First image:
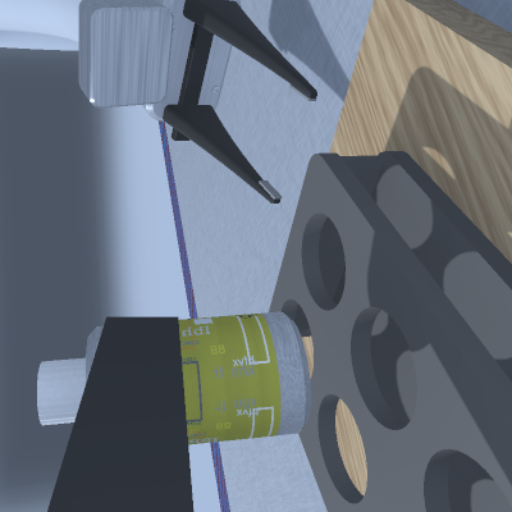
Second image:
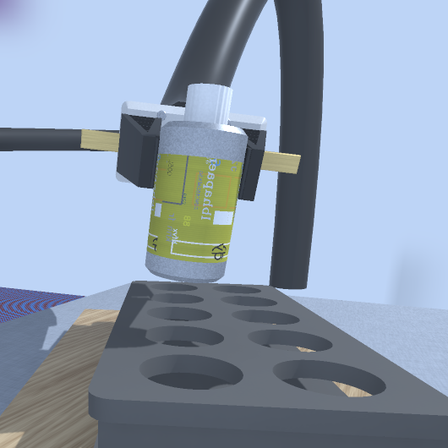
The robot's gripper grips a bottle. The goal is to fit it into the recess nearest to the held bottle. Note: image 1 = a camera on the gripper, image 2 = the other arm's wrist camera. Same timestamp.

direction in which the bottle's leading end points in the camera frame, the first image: [0.99, -0.06, 0.09]
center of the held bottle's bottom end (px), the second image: (183, 274)
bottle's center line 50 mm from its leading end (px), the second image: (203, 133)

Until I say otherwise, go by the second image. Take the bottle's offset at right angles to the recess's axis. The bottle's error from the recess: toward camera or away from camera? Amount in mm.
Toward camera, 1.3 mm.

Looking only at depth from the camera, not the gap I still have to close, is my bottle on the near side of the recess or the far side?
It's on the near side.
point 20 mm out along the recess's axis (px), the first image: (310, 375)

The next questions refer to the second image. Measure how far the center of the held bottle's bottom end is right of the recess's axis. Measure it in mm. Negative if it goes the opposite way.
-1.2

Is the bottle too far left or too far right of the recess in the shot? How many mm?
Left, 1.2 mm
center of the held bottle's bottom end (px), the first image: (294, 370)
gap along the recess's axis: 24.3 mm
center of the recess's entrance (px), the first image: (380, 366)
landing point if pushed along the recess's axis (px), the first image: (379, 360)
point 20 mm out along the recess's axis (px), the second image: (186, 285)
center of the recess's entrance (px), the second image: (183, 335)
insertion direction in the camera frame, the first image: [0.98, -0.05, 0.20]

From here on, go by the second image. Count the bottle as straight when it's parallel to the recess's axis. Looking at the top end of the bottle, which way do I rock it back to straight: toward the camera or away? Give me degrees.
Away from the camera, 4°

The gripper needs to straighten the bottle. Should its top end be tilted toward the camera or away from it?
away
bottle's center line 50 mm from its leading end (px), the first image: (100, 387)
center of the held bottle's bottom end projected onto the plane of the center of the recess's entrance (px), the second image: (180, 336)
